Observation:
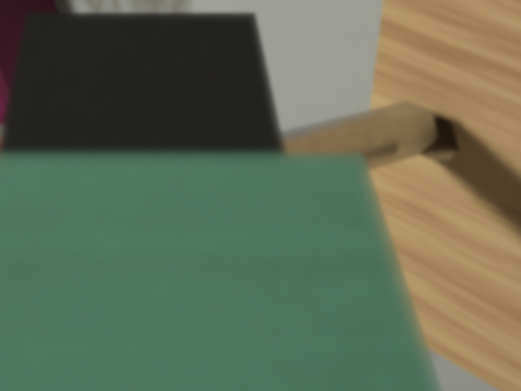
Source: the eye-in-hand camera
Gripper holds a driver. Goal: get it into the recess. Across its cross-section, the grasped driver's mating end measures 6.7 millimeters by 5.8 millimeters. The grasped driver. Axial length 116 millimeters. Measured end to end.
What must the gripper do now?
Swing the driver's tail end 4° down in the image and 13° away from the camera, pivoting on its tip. Shift the driver 2.2 mm down in the image. Then guide it straight in.
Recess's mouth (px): x=435, y=138
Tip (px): x=415, y=127
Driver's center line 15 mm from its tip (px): x=349, y=145
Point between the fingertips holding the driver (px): x=140, y=147
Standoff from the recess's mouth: 2.8 mm
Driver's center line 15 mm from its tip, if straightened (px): x=331, y=163
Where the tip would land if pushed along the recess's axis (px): x=429, y=121
